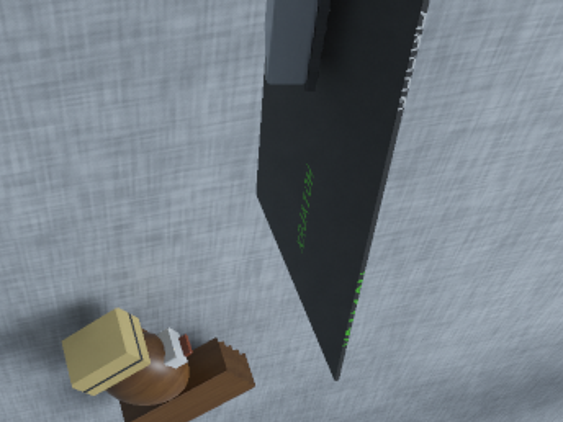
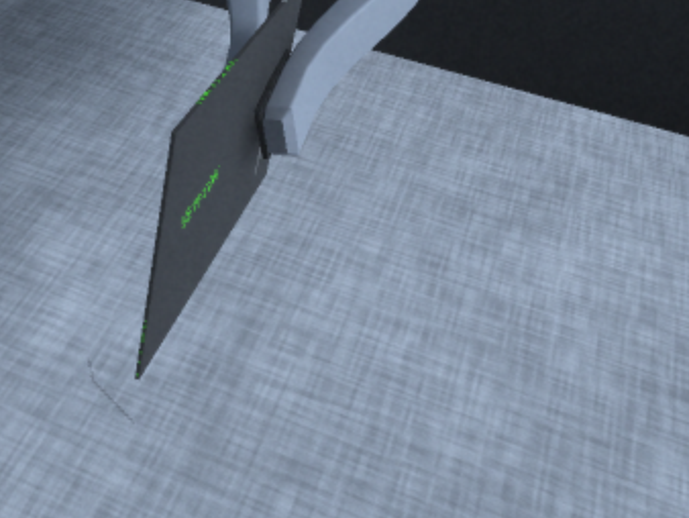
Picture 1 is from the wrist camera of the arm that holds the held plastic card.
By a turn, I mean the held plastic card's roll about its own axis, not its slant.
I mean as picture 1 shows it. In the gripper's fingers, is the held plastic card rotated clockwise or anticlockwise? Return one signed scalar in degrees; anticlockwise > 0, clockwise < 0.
+15

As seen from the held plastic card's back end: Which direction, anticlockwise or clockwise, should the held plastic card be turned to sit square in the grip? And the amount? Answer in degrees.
Clockwise, 15 deg

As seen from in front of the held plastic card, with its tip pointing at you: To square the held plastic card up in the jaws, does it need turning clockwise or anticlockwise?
Anticlockwise
